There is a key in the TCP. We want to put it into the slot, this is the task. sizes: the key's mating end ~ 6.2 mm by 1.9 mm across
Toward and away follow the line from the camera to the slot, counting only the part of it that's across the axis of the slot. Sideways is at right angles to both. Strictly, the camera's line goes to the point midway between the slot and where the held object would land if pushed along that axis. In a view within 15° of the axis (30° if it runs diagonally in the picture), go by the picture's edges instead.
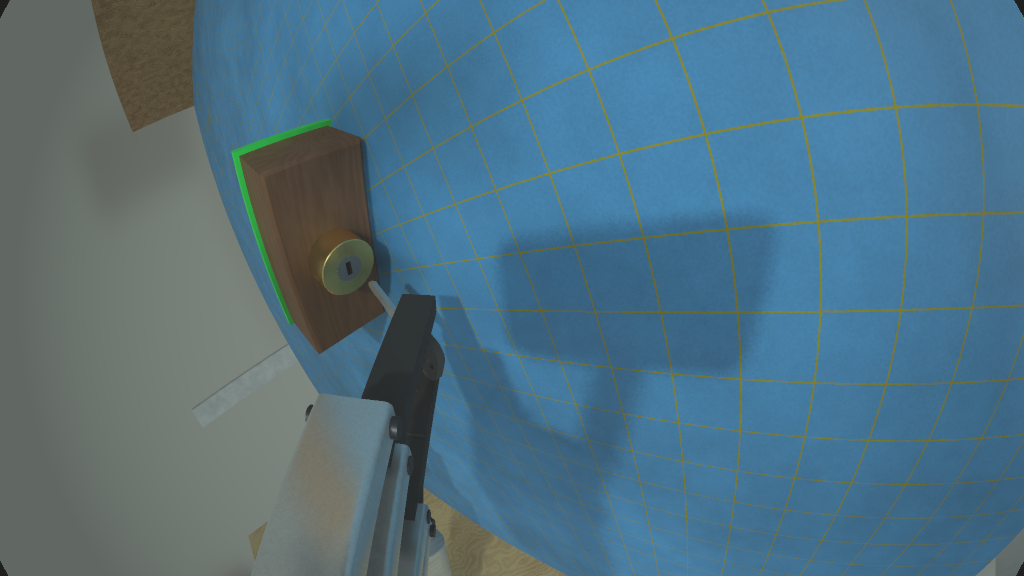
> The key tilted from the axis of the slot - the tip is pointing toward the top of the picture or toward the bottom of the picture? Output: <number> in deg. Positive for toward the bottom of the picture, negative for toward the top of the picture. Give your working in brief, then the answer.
Tip at (370, 283)
30 mm back along its center line: (410, 334)
If it were straight, that would be at (417, 321)
The difference has a component of 14.4 px toward the bottom of the picture
At about 2.77 px/mm, that's 14.4 / 2.77 = 5.2 mm
Its rear end leans asin(5.2 / 30) = 10° that way, so its tip points toward the top of the picture
Final answer: -10
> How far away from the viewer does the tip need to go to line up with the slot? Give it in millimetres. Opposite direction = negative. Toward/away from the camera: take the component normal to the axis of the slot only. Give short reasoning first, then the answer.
Tip at (370, 283), slot at (349, 268)
Gap along the axis ≈ 14.8 mm
Pushed straight in, it lands at (351, 267)
Its miss has a component of 1.3 px away from the viewer
Scale that way ≈ 1.7 px/mm
Offset = 1.3 / 1.7 = 0.8 mm
Final answer: -0.8
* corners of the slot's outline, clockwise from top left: (345, 263), (350, 260), (352, 273), (348, 275)
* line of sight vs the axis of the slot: 42°
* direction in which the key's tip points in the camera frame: [-0.68, -0.63, 0.39]
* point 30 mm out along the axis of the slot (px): (389, 303)
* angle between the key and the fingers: 47°
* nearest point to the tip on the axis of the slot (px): (367, 284)
